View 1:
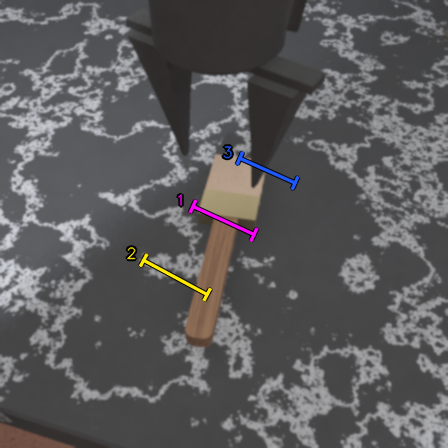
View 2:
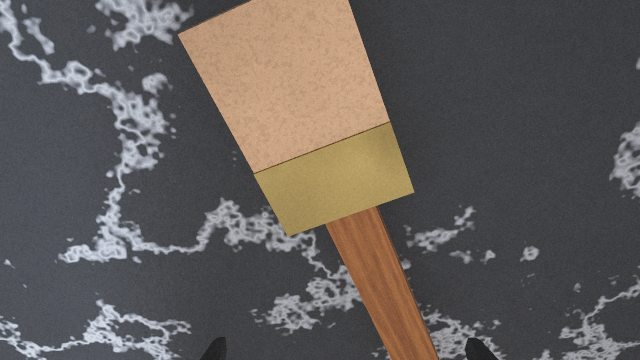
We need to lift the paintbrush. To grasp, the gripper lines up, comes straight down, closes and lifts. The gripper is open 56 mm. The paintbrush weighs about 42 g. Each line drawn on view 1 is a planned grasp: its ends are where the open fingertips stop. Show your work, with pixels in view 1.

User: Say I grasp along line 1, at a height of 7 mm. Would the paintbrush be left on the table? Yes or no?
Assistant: Open fingertips: (193, 206) and (254, 234)
Way in: clear.
The fingers overlap it by 6 mm from their tips.
Width at the pads: 35 mm
Once gripped, the pads press on it about 20° from head-on.
Weight: about 42 g
Center of mass: (226, 222), 5 mm horizontally from the middle of where it's gripped
The pads can hold that.
Answer: No
